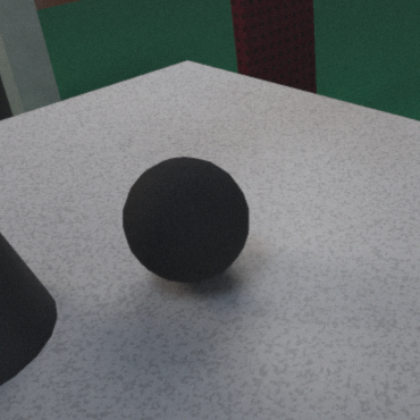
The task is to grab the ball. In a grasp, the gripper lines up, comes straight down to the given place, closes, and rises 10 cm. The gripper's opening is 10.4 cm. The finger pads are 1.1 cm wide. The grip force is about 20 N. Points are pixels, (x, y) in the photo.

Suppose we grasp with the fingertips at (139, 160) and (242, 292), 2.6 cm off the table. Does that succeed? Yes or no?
Yes
